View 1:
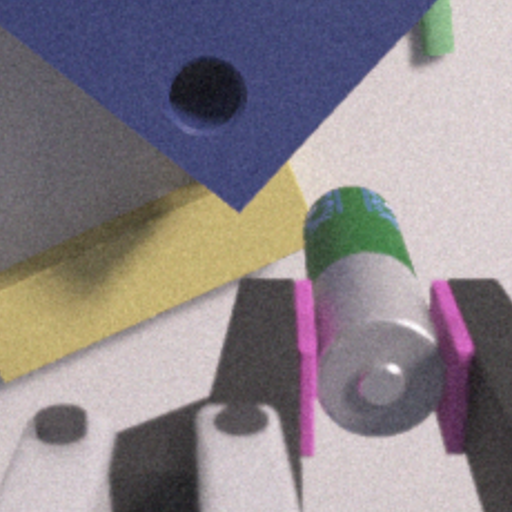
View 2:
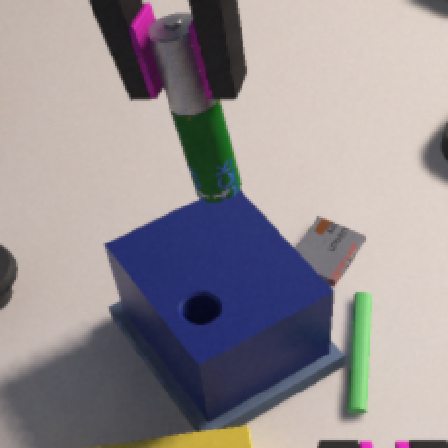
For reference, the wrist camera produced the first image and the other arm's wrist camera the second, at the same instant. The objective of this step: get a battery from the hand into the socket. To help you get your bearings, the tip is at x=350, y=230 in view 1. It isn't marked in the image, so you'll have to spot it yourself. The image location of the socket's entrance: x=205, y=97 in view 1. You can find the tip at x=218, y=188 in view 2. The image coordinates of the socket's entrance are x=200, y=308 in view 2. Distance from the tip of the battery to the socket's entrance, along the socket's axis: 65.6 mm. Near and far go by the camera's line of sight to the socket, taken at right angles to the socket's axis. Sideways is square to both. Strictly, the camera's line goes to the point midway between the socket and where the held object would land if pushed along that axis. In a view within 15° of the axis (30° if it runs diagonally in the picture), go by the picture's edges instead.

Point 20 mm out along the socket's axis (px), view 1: x=218, y=124
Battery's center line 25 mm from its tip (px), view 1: x=363, y=293
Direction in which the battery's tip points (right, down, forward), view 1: [0.00, -0.39, 0.92]
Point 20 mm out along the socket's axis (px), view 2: x=194, y=272
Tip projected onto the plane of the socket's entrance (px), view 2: x=232, y=322
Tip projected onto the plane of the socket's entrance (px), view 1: x=272, y=111

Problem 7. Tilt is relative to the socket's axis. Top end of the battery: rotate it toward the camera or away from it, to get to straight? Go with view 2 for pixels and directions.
Toward

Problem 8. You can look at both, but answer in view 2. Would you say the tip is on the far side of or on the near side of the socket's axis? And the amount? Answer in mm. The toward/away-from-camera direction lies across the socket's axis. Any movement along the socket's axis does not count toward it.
Near side, 8.5 mm

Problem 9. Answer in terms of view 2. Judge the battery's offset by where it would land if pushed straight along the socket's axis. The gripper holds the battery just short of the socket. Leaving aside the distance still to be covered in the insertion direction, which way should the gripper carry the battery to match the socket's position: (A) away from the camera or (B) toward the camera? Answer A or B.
A

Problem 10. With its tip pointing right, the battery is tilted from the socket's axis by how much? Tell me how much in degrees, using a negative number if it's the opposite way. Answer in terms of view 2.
8

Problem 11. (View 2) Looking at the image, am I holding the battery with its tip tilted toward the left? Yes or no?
No

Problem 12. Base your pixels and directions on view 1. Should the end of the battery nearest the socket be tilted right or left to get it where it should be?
left

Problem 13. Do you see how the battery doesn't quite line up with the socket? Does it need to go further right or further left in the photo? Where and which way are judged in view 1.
It needs to go further left.

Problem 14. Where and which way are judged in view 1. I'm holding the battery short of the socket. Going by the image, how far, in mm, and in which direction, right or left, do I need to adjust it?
10.4 mm, left
